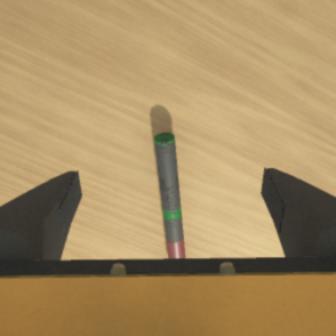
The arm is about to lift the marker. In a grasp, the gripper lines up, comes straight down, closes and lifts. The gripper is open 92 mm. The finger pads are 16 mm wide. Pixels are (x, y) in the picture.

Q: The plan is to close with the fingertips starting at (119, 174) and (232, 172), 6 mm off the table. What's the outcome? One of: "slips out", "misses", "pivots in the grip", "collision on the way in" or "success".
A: success
